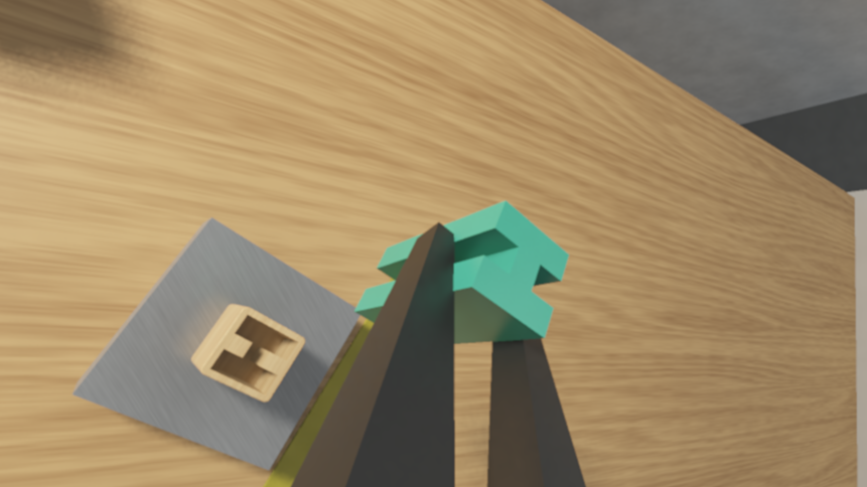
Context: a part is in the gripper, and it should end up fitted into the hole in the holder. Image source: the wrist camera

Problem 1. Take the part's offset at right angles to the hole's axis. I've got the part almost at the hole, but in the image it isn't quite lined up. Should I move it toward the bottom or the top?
bottom

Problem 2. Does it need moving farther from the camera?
No.

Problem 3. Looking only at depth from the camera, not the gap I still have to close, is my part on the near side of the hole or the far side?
It's on the far side.

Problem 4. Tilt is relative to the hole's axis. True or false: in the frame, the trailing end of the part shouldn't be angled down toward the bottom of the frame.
False
